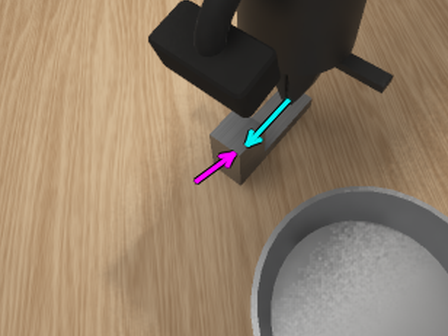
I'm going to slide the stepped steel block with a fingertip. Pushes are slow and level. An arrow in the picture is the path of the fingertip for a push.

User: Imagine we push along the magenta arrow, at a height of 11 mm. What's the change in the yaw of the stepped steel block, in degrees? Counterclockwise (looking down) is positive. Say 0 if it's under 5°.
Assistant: 0
